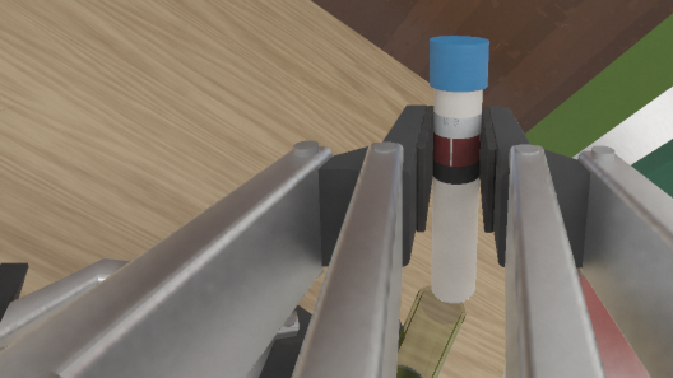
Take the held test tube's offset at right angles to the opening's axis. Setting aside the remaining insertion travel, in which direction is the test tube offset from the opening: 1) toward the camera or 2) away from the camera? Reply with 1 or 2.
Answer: 1
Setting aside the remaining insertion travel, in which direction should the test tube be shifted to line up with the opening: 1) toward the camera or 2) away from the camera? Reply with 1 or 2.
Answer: 2
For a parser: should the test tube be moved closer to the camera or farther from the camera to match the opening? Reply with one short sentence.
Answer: It should be moved farther from the camera.
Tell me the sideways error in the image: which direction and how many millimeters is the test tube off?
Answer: Right, 1.4 mm
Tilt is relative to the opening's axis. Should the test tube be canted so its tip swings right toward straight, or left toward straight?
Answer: Left
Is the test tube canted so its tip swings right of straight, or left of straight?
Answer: Right
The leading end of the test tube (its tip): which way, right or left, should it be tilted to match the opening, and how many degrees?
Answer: Left, 20°
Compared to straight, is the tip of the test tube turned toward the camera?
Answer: No
